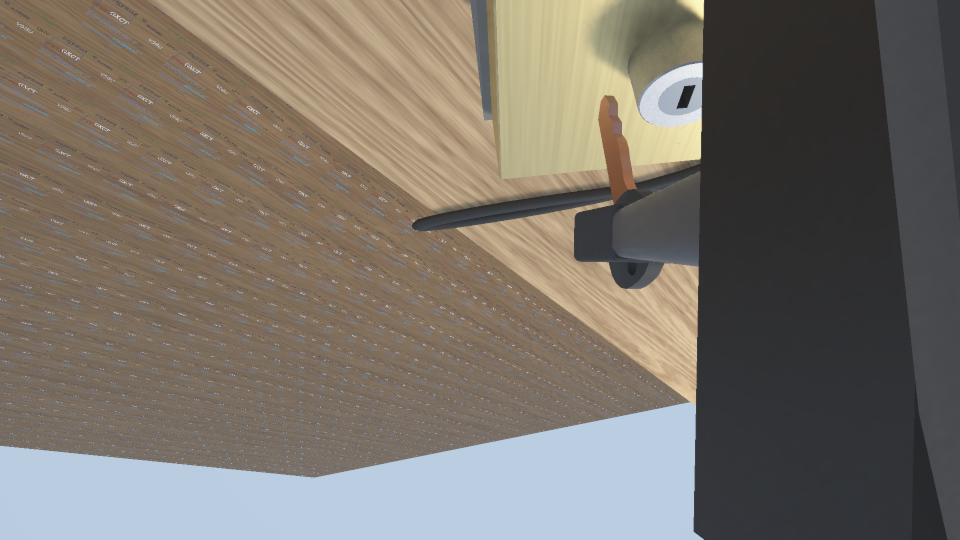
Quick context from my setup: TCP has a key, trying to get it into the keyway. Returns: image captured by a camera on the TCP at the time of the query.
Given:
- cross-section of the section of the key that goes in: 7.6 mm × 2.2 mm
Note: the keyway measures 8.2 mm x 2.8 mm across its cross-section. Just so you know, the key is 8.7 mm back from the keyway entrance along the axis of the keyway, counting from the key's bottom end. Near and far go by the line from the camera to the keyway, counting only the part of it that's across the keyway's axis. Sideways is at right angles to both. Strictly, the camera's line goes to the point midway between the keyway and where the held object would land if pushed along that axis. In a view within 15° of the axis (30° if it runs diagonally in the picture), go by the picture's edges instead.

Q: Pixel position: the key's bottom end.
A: (607, 98)

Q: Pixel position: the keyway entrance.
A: (685, 97)

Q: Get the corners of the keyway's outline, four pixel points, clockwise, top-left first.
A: (684, 85), (695, 84), (687, 107), (676, 108)

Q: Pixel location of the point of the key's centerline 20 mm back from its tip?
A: (622, 175)

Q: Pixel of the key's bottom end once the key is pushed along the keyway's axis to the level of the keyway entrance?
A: (600, 69)

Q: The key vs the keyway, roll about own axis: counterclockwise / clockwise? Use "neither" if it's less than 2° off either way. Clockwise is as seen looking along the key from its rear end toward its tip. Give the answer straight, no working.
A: clockwise

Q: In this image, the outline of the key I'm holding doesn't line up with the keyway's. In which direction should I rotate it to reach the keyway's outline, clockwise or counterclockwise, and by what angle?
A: Counterclockwise, 15°.

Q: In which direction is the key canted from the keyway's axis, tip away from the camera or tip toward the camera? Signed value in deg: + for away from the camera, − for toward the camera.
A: -4

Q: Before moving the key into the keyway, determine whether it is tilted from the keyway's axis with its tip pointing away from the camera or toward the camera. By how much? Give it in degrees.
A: 4° toward

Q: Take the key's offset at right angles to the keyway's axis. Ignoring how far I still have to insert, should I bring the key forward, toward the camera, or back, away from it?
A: I should bring it back.

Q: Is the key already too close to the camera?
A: Yes

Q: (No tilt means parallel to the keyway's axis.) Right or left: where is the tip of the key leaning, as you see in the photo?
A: right

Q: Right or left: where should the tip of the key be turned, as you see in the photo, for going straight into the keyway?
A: left
